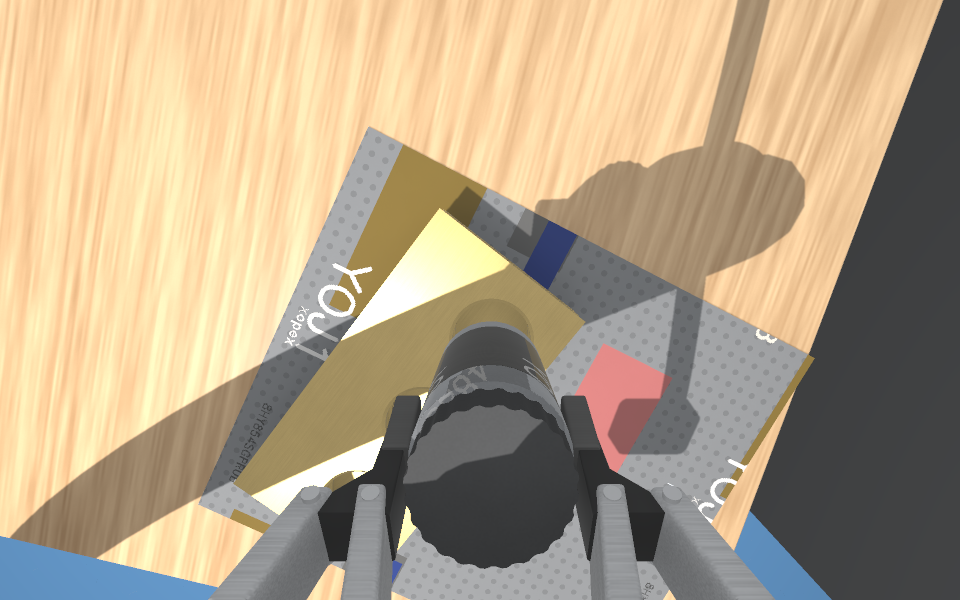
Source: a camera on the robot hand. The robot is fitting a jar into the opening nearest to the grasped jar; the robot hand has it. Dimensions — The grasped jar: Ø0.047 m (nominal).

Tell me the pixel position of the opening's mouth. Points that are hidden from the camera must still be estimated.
(491,340)

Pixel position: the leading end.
(490,369)

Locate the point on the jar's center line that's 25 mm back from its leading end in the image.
(490,388)

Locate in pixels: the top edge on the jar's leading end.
(490,324)

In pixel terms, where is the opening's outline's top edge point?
(491,301)

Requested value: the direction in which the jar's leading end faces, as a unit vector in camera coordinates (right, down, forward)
[0.00, -0.14, 0.99]

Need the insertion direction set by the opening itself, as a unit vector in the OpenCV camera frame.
[0.00, -0.14, 0.99]

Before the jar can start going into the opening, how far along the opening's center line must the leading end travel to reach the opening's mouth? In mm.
Hard to tell when looking along the axis: roughly 57 to 86 mm. A look from the side would help.

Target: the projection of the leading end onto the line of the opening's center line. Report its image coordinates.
(492,376)

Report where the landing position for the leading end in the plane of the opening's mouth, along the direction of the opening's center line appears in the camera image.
(490,335)

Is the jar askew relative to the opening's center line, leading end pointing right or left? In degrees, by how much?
0°

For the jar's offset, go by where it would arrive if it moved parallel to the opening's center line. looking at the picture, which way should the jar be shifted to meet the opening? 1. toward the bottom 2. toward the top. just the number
1

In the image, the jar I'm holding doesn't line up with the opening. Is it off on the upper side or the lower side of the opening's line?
upper
